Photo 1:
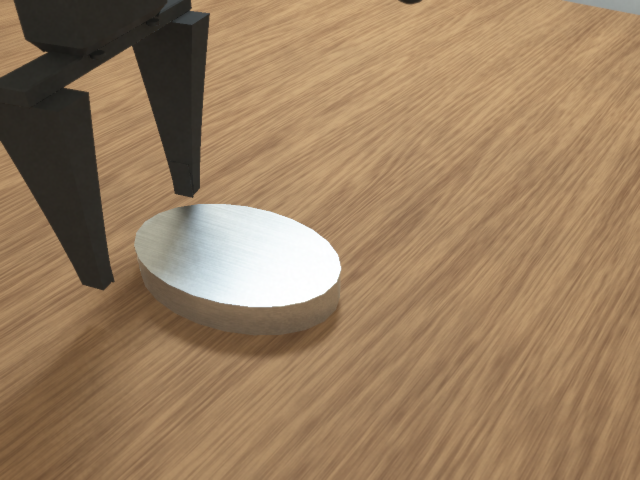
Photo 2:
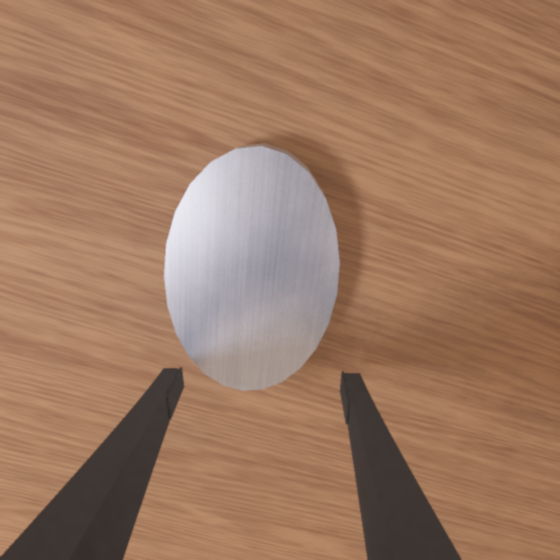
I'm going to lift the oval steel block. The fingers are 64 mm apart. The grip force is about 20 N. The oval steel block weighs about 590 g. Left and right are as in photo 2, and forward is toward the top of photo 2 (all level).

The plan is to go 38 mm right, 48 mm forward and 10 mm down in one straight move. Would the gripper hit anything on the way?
Yes.
